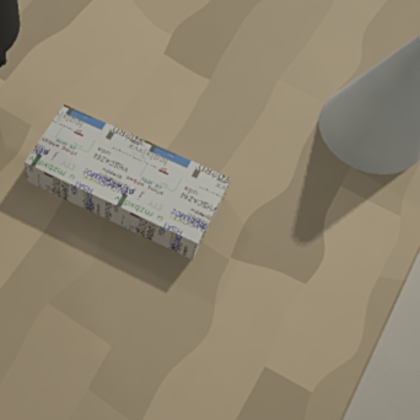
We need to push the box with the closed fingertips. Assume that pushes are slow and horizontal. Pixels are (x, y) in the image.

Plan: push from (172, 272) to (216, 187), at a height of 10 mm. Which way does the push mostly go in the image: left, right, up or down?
up

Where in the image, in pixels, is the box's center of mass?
(126, 179)

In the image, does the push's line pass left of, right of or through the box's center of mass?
Right of it

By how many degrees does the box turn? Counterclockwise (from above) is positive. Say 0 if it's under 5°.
40
